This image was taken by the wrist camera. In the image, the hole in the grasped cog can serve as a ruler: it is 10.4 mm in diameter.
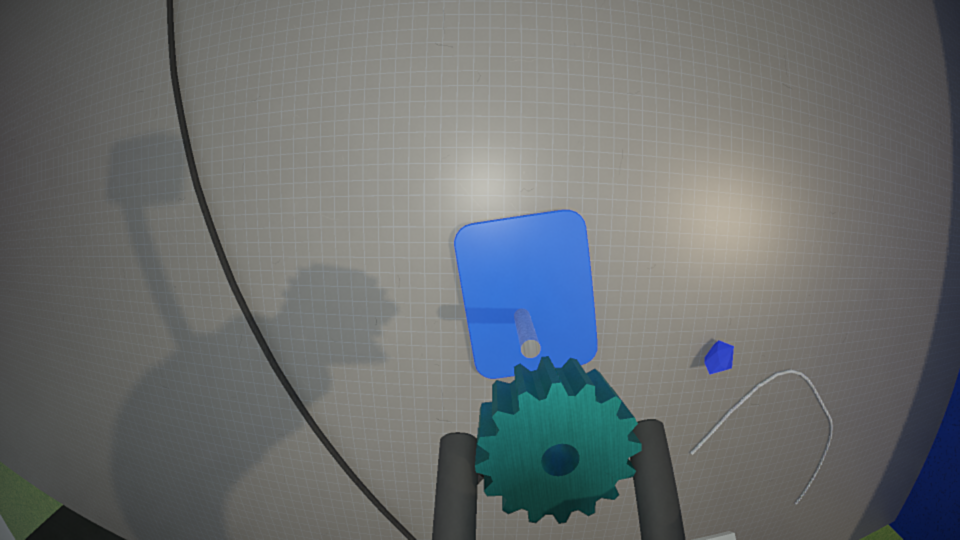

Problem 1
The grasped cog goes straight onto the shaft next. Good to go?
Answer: No. Tilt the grasped cog's tail end 6° to the far side, pivoting on its leading end. Then slide it straight on.
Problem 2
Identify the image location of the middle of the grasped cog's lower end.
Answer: (549, 423)
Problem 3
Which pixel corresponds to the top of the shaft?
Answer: (530, 349)
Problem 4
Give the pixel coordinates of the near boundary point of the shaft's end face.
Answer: (528, 340)
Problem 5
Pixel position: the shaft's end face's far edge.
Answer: (533, 357)
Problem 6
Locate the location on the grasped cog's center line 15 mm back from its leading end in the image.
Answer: (556, 445)
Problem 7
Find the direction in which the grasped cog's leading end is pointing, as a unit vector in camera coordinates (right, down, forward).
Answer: [0.03, -0.09, 1.00]
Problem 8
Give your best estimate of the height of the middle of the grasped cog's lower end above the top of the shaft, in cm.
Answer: 6.38
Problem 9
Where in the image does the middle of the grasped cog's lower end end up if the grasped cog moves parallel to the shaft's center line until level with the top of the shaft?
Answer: (530, 349)
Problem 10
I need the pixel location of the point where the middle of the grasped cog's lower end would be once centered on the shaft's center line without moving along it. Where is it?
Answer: (550, 423)
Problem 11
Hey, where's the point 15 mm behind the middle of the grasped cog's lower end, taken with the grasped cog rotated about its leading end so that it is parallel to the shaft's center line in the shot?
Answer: (556, 450)
